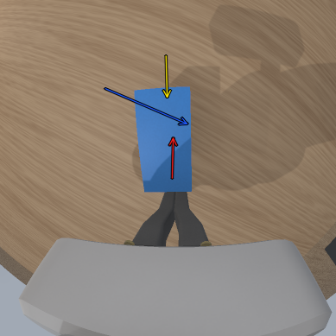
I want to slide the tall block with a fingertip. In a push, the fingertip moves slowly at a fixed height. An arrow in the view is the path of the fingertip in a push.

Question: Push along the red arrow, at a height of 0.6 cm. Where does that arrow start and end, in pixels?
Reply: From (172, 178) to (173, 138)

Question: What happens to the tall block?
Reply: It slides along with almost no turn.
